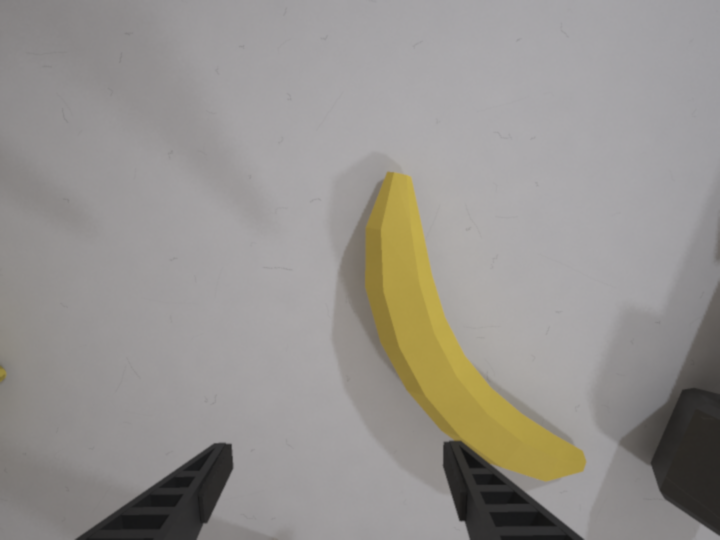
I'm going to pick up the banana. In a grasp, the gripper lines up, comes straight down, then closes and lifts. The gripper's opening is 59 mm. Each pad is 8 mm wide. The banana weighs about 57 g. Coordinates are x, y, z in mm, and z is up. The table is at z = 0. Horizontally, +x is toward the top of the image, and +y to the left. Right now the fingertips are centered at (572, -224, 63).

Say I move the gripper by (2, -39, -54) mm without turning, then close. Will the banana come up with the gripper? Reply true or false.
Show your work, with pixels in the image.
Open fingertips: (369, 368) and (512, 367)
Their height above the table: 9 mm
Way in: clear.
The fingers overlap it by 15 mm from their tips.
Width at the pads: 37 mm
Once gripped, the pads press on it head-on.
Weight: about 57 g
Center of mass: (450, 362), 6 mm horizontally from the middle of where it's gripped
The pads can hold that.
Answer: true

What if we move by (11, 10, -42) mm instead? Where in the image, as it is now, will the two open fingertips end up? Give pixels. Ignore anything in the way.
(239, 359) and (394, 358)

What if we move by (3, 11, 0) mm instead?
(194, 444) and (405, 442)

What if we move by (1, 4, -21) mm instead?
(242, 411) and (419, 409)

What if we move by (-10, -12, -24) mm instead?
(291, 437) and (461, 435)

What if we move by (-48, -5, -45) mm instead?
(286, 490) and (428, 489)

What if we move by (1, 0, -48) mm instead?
(270, 375) and (418, 374)
